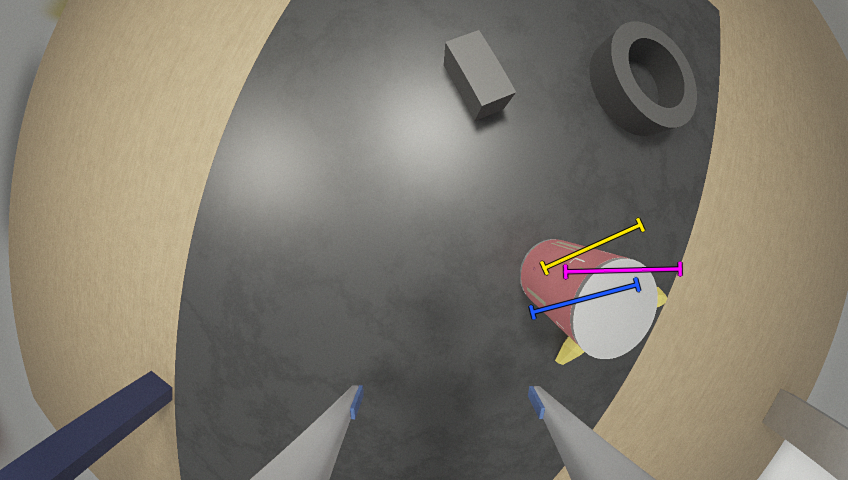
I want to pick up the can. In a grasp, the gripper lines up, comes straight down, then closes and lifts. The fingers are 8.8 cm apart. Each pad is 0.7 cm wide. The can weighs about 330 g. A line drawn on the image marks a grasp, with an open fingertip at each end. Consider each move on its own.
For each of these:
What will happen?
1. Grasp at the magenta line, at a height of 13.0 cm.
The fingers miss it, and close on air.
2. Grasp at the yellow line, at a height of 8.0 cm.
A finger catches its edge, and pushes it aside.
